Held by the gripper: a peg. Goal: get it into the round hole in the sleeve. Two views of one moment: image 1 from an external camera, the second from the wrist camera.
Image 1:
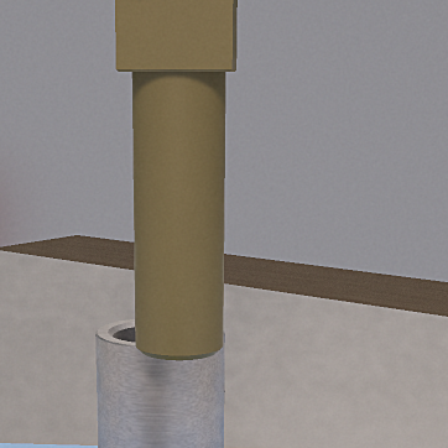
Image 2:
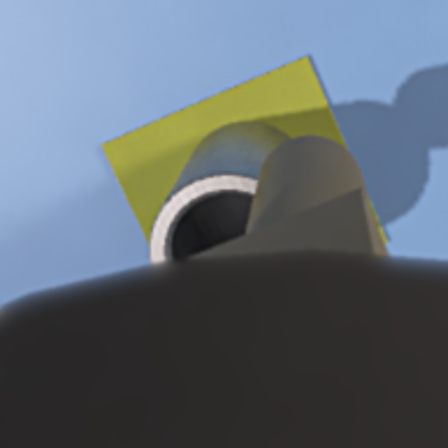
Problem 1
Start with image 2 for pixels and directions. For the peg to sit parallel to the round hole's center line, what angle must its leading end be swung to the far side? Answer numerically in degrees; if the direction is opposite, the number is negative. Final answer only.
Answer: 0.0
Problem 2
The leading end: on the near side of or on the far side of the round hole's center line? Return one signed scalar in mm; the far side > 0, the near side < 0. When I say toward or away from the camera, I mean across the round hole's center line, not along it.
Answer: -18
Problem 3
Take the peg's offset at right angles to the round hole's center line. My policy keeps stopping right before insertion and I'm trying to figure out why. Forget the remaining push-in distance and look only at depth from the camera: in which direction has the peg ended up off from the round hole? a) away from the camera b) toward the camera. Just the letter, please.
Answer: b
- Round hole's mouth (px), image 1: (160, 331)
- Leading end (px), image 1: (179, 350)
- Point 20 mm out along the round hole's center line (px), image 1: (159, 259)
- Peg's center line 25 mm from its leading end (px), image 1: (179, 254)
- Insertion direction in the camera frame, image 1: [0.00, 0.96, 0.26]
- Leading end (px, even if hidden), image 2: (310, 185)
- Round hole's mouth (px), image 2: (229, 253)
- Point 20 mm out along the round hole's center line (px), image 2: (221, 284)
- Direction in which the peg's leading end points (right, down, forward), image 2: [0.00, -0.20, 0.98]
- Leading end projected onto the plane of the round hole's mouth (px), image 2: (310, 185)
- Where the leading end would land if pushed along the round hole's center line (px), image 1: (179, 351)
